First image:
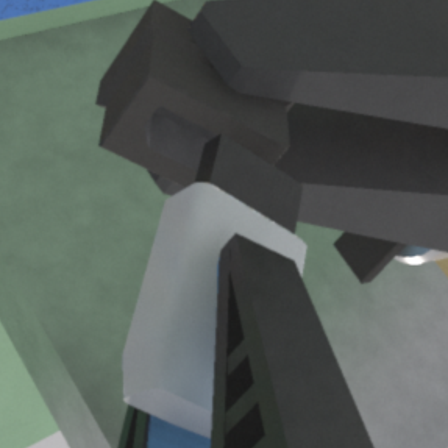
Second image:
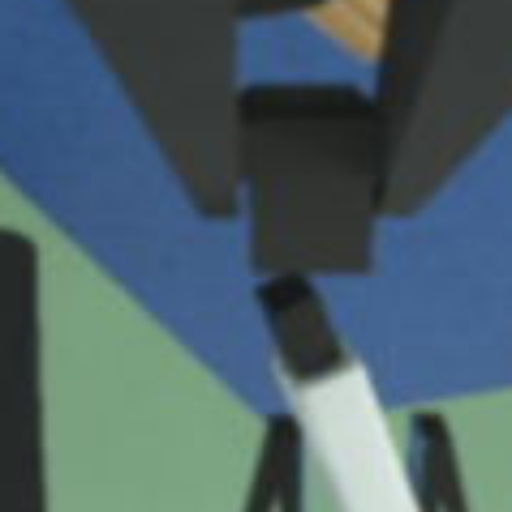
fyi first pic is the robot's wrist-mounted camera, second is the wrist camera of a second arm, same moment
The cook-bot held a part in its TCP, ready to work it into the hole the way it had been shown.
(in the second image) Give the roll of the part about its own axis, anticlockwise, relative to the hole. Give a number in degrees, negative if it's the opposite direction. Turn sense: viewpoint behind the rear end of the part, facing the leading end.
-8

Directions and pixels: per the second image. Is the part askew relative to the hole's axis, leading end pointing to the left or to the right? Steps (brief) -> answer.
Leading end at [285, 289]
30 mm back along its center line: [354, 461]
If it were straight, that would be at [285, 474]
The difference has a component of 68.3 px to the right
At about 6.41 px/mm, that's 68.3 / 6.41 = 10.7 mm
Its rear end leans asin(10.7 / 30) = 21° that way, so its leading end points to the left
Answer: left

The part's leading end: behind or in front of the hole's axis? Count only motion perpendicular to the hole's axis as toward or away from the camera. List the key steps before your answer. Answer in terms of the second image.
The second image: leading end at [285, 289], hole at [306, 252]
The first image: leading end at [249, 166], hole at [194, 147]
Let g be the gap along the axis, d the offset away from the second image's camera, and s the offset to the right in the second image
s ≈ -3.1 mm
In the second image it looks 5.5 mm out along the axis: 0.97 g - 0.24 d = 5.5
In the first image it looks 9.2 mm across the axis (right is positive): -0.9 d - 0.44 s = 9.2
Solving: g = 3.5 mm, d = -8.7 mm
Answer: in front

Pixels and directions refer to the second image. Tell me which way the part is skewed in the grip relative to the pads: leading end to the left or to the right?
left

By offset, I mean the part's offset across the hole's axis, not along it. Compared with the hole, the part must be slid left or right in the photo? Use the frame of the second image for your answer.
Right

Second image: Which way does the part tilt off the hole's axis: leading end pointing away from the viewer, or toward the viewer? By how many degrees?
1° toward

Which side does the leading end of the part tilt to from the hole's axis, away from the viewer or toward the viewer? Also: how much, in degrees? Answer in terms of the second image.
1° toward
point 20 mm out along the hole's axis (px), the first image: [191, 224]
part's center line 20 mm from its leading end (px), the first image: [226, 271]
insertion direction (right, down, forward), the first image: [-0.04, -0.56, 0.83]
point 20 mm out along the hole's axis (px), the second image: [305, 375]
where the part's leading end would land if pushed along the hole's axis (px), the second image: [285, 267]
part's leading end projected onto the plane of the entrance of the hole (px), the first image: [248, 154]
